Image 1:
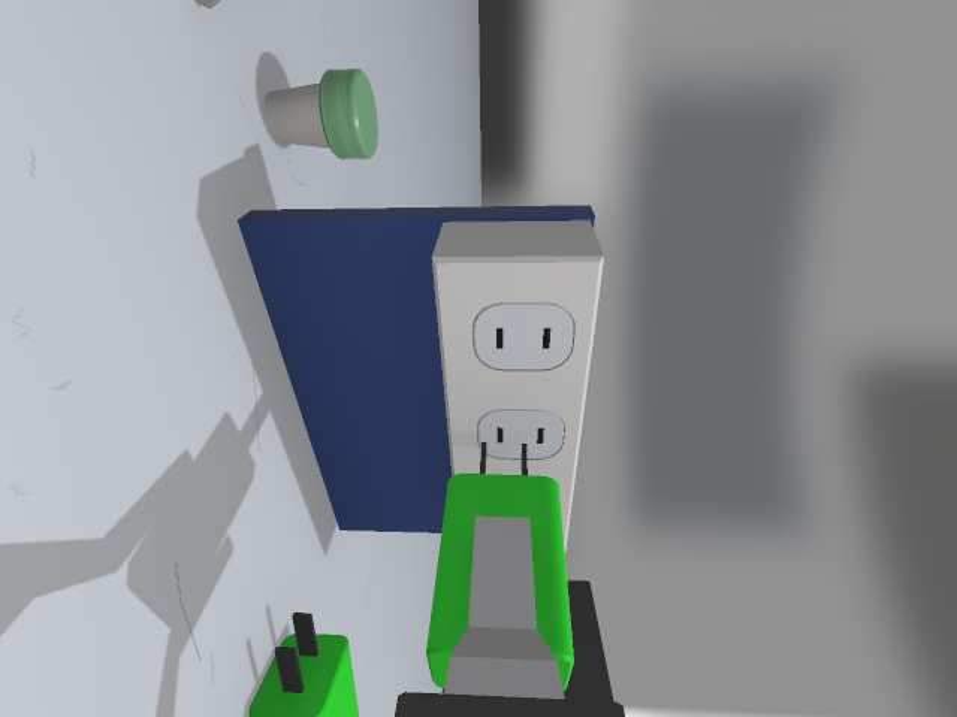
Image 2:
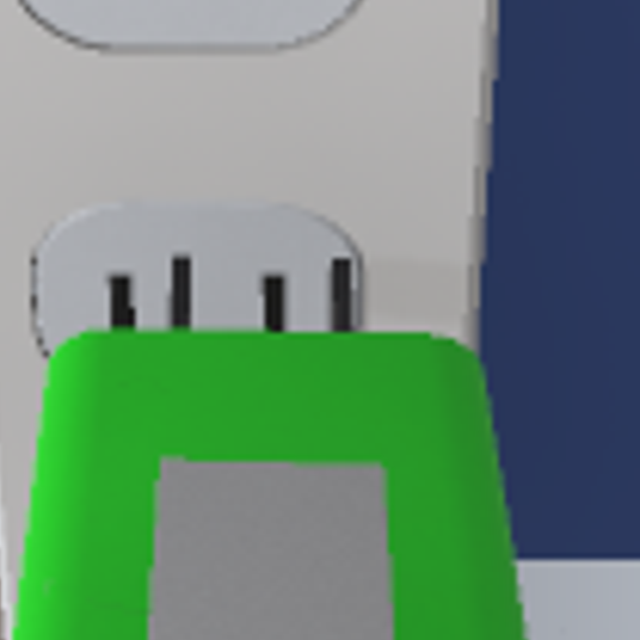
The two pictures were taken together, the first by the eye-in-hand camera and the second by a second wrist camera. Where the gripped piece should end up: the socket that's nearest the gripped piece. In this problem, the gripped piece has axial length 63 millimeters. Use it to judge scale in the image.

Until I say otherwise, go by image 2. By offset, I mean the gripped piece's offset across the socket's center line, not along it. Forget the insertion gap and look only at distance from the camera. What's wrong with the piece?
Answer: Too close to the camera.
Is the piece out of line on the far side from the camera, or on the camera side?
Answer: On the camera side, 4.1 mm.
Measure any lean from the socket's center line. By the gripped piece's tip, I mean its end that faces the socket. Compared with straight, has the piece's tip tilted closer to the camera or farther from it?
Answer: Farther from the camera.
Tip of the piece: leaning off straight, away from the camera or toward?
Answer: Away
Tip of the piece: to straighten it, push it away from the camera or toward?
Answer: Toward
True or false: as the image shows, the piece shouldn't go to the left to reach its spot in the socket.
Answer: False
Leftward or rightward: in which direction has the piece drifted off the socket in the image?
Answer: Rightward
